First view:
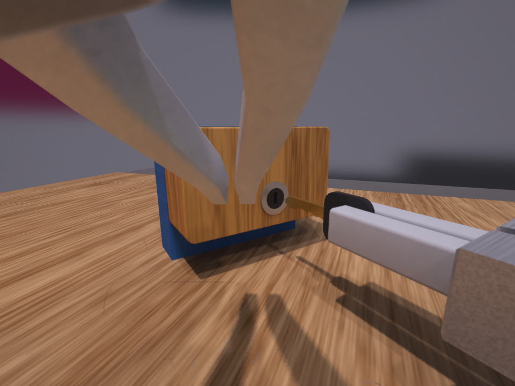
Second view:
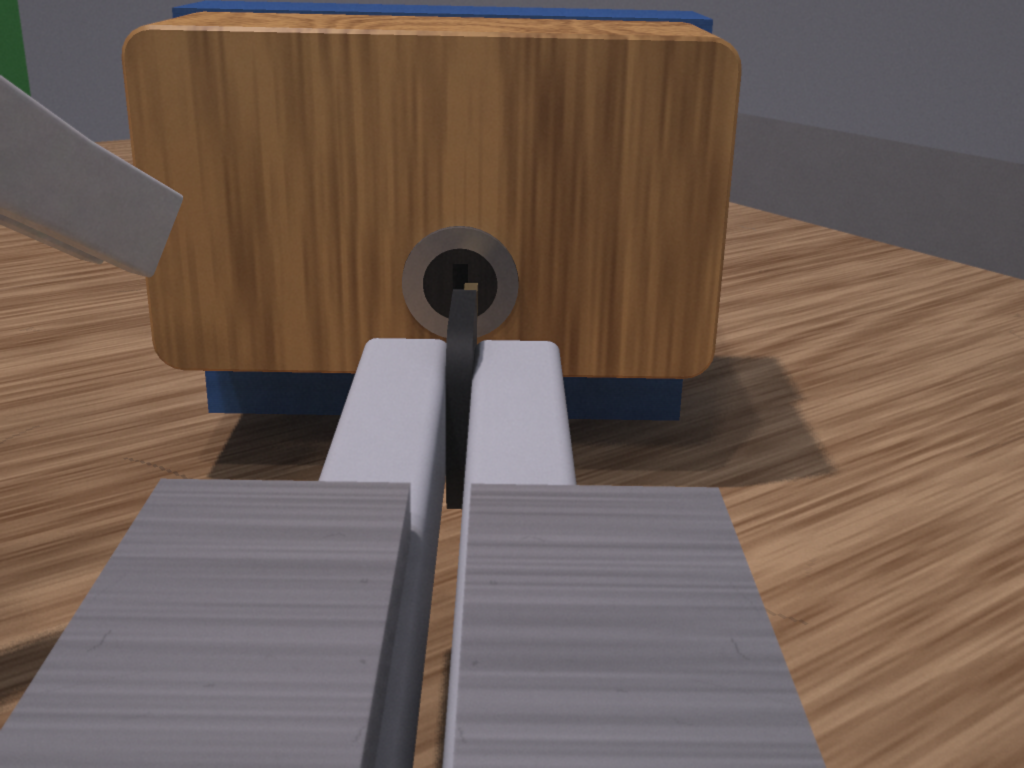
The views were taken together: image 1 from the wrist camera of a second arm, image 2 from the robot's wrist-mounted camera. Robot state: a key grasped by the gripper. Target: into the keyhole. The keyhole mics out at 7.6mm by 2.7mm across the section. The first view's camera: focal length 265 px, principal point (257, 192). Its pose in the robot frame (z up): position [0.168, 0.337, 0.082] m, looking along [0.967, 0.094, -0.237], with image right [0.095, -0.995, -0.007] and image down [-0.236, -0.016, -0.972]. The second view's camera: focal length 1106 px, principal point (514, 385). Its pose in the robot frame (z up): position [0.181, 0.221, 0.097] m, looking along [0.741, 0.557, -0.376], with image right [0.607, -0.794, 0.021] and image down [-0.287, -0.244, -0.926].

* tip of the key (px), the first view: (286, 200)
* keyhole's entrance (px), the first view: (275, 198)
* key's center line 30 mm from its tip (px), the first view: (325, 214)
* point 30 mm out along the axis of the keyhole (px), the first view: (310, 211)
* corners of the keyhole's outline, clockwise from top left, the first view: (273, 192), (277, 192), (277, 204), (273, 204)
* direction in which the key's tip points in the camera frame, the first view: [-0.54, -0.20, 0.82]
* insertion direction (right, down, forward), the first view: [-0.54, -0.20, 0.82]
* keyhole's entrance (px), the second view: (460, 284)
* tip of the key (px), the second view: (471, 298)
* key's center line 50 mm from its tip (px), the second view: (460, 418)
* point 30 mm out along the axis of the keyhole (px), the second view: (452, 343)
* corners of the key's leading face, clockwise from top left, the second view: (465, 291), (478, 292), (478, 304), (465, 304)
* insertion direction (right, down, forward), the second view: [-0.01, -0.38, 0.93]
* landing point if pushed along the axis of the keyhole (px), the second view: (473, 284)
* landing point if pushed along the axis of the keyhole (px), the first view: (278, 197)
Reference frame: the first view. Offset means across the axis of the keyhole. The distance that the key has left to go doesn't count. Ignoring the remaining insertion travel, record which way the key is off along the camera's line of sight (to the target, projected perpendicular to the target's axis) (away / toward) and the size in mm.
Away, 2.0 mm
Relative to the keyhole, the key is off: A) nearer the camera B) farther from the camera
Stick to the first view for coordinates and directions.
B
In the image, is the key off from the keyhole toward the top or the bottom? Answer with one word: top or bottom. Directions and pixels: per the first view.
top
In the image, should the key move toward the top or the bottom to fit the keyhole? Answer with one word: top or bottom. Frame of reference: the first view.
bottom
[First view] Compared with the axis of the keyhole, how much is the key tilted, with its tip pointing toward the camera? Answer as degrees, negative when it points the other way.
0
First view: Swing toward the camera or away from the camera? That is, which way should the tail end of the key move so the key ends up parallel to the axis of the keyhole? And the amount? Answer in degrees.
0 degrees
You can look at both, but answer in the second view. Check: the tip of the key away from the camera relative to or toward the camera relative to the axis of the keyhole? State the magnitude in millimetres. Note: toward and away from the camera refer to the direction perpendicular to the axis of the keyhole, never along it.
toward, 0.4 mm
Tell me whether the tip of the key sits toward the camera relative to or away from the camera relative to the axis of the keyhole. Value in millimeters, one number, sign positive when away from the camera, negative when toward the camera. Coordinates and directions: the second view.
-0.4
